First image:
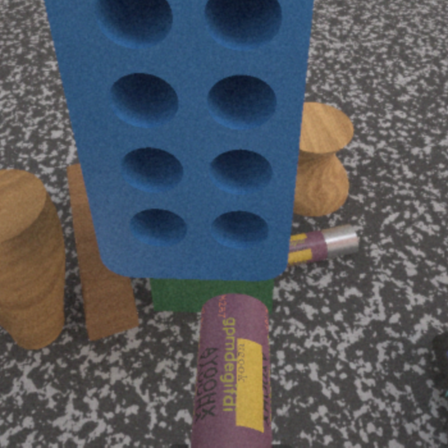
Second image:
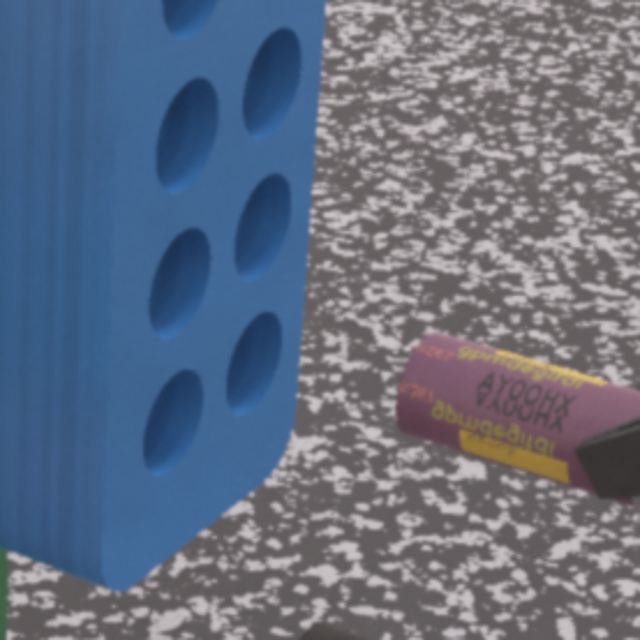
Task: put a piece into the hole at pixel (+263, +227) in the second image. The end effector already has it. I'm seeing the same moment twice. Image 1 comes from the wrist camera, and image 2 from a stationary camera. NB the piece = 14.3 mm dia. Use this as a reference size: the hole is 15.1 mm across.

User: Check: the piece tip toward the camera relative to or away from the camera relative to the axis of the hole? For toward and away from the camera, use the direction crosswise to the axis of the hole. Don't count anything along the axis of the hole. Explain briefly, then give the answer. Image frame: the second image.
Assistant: The second image: tip at (419, 382), hole at (263, 227)
The first image: tip at (234, 311), hole at (240, 172)
Let g be the gap along the axis, d the offset away from the second image's camera, and s the offset downward in the second image
s ≈ 13.9 mm
In the second image it looks 25.8 mm out along the axis: 0.9 g + 0.44 d - 0.01 s = 25.8
In the first image it looks -0.6 mm across the axis (right is positive): 0.87 d - 0.49 s = -0.6
Solving: g = 25.3 mm, d = 7.1 mm
Answer: away
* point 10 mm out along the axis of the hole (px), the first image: (239, 206)
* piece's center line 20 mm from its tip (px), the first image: (232, 414)
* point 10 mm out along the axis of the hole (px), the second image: (328, 245)
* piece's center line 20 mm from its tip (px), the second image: (559, 425)
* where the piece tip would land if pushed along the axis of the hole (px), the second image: (254, 330)
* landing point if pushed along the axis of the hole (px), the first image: (237, 216)
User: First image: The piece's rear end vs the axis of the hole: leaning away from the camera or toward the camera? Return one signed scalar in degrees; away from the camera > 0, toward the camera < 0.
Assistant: 0
